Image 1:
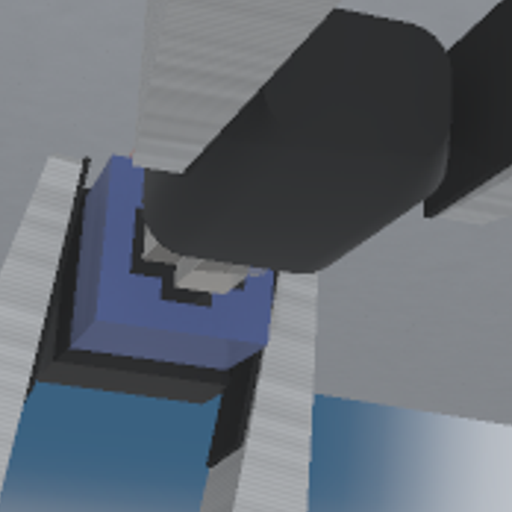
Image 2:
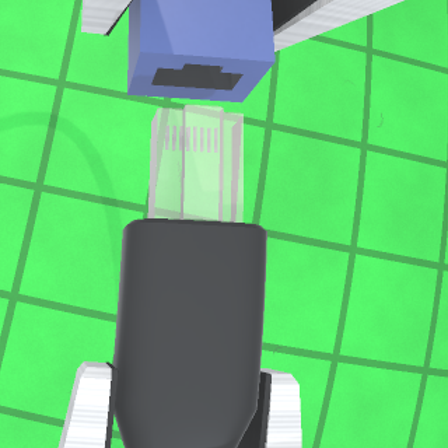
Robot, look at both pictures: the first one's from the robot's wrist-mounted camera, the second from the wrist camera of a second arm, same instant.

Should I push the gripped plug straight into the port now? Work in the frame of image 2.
Yes. It's lined up and straight, so guide it straight in.
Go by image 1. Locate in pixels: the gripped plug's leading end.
(203, 235)
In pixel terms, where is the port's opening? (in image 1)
(190, 249)
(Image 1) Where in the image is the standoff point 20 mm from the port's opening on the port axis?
(244, 194)
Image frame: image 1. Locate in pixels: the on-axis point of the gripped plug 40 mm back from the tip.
(340, 97)
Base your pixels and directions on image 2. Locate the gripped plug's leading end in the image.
(196, 116)
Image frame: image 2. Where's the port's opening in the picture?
(196, 79)
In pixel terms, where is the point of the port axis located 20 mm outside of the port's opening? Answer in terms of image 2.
(194, 224)
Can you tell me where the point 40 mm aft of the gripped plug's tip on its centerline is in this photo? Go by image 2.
(180, 419)
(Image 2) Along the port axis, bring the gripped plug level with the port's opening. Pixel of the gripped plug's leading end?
(196, 79)
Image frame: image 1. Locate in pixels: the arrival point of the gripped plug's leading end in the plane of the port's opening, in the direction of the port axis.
(190, 249)
